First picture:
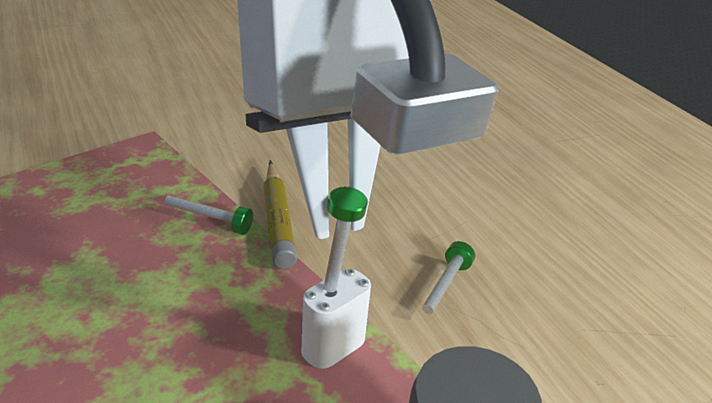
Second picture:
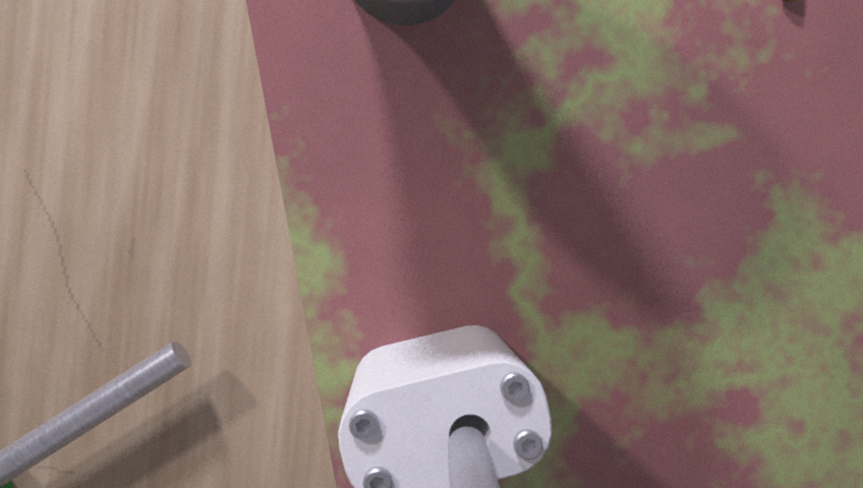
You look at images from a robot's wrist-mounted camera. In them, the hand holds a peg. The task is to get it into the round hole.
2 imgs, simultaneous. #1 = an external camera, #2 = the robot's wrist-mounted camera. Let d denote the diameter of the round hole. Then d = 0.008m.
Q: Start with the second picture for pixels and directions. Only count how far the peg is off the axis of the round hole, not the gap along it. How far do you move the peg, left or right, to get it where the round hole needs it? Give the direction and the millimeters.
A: 1.1 mm right
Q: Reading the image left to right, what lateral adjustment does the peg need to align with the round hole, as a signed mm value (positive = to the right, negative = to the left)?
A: +1.1 mm
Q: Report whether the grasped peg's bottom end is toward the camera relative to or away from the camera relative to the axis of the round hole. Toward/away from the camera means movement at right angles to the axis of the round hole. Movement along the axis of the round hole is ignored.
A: away
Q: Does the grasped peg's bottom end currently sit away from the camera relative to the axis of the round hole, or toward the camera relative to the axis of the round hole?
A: away
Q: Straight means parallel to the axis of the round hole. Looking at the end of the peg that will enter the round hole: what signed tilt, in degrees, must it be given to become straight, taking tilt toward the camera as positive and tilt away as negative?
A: 6°
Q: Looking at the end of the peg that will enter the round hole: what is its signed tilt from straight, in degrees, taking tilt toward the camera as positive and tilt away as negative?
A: -6°
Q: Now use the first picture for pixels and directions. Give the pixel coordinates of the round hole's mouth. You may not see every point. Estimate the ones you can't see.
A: (330, 292)
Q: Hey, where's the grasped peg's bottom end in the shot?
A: (330, 287)
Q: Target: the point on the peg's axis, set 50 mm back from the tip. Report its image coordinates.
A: (344, 217)
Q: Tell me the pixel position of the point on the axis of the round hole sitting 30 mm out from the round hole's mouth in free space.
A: (332, 249)
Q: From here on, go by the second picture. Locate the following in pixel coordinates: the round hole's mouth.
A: (470, 435)
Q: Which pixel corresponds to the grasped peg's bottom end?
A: (467, 446)
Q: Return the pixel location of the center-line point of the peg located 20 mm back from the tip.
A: (472, 480)
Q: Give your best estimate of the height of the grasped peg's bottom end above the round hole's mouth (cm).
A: 0.19 cm
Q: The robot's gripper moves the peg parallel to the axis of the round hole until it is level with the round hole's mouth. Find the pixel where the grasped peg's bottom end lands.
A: (466, 443)
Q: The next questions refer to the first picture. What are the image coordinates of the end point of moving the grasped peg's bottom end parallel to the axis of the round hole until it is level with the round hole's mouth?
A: (329, 290)
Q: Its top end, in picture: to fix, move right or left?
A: left
